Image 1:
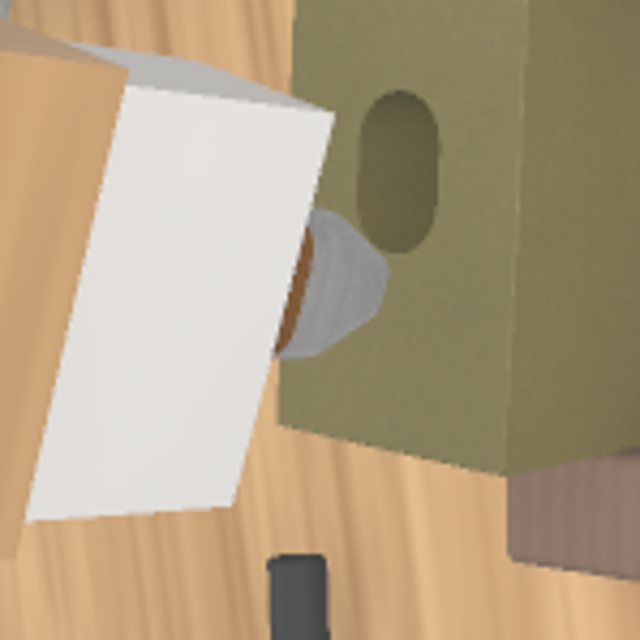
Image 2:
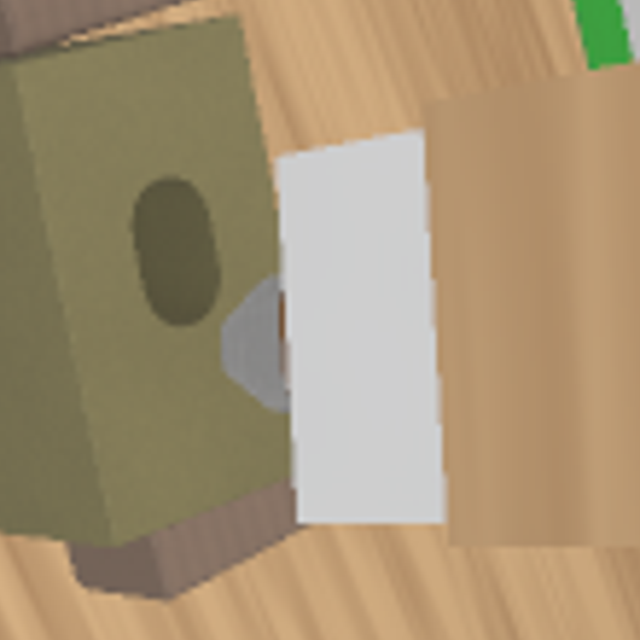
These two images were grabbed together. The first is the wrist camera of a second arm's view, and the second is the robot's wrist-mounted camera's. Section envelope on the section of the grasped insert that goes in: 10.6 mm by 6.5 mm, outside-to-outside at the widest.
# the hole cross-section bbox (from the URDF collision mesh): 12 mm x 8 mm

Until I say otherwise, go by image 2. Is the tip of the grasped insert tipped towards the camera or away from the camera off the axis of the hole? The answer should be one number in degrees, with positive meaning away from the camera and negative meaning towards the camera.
2
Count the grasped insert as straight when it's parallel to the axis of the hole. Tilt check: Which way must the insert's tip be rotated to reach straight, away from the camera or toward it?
The tip must be rotated 2° toward the camera.
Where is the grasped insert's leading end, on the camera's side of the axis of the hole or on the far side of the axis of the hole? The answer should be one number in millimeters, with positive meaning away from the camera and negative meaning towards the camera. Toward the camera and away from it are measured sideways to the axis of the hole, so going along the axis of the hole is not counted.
3
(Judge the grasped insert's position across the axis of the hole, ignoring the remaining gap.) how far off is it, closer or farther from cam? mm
farther, 3 mm
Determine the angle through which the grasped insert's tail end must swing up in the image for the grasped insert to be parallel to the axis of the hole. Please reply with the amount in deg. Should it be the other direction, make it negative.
-4
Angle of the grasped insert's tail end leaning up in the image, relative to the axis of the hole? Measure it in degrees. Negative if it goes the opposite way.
4
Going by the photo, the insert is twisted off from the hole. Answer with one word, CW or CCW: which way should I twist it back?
CCW
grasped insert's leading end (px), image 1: [369, 285]
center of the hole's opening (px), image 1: [397, 172]
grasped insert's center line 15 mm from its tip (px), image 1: [212, 279]
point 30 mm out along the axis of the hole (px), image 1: [69, 170]
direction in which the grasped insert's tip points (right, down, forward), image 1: [0.75, 0.06, 0.66]
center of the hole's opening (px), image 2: [176, 252]
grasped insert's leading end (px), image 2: [236, 347]
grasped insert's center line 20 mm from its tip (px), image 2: [406, 332]
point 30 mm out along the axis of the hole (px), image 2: [446, 240]
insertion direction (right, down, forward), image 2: [-0.68, 0.00, 0.73]
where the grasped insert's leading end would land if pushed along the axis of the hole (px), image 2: [207, 347]
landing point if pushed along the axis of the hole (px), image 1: [403, 283]
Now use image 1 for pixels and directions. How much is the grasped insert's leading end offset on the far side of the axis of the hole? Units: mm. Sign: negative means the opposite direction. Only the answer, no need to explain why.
0
